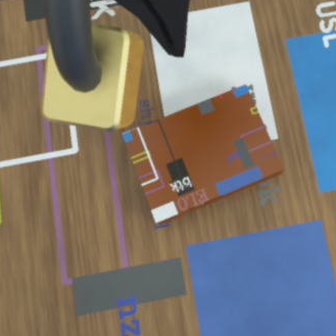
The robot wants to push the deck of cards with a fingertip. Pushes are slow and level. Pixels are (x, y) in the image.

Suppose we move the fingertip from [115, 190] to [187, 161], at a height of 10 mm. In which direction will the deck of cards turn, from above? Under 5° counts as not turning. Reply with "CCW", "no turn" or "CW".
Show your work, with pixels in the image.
In the image, it goes mostly right.
The center of mass is at [203, 154].
The push's line passes through the center of mass.
Pushing right, through the center of mass, slides it with almost no turn.
Answer: no turn
